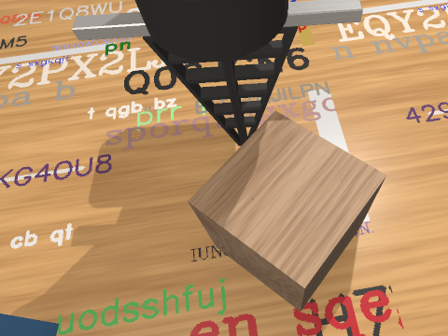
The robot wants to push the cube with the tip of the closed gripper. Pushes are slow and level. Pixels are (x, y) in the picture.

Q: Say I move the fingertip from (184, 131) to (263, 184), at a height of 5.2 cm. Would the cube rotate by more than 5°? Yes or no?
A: No
